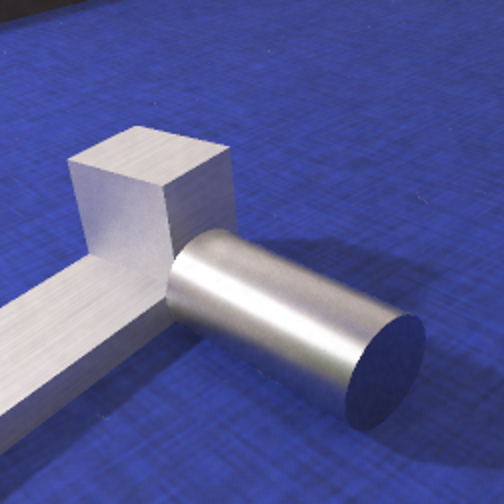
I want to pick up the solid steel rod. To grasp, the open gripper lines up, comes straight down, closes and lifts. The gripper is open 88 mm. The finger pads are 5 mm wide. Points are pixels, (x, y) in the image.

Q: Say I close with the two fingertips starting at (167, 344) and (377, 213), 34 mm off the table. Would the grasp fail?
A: Yes
